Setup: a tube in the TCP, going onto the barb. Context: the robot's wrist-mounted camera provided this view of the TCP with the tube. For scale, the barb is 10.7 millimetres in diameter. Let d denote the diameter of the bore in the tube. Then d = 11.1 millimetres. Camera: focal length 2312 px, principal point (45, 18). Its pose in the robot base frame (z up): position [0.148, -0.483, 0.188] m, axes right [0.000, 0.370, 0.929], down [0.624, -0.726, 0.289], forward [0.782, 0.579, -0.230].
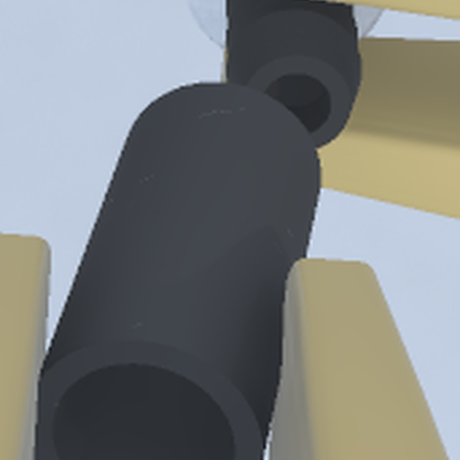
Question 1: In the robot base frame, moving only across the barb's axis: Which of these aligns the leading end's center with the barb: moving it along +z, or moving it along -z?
+z

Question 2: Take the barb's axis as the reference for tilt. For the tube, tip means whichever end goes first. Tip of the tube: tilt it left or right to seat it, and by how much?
Left by 8°

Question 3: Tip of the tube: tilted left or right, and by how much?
Right by 8°

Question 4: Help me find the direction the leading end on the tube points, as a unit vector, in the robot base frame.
[0.41, 0.90, -0.13]

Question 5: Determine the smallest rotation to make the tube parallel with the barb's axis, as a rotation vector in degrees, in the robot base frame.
[-7, 3, -3]

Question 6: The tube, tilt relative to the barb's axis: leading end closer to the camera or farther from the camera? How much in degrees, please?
1 degree closer

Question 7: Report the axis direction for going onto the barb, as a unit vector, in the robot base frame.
[0.45, 0.85, -0.27]
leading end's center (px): (221, 168)
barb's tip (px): (296, 104)
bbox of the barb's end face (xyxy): [241, 55, 351, 153]
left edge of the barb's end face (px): (241, 106)
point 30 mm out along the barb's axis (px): (311, 313)
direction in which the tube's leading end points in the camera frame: [0.21, -0.44, 0.87]
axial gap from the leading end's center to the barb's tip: 11.1 mm
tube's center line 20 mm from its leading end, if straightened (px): (222, 315)
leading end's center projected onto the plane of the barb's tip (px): (221, 99)
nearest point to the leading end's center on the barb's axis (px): (301, 174)
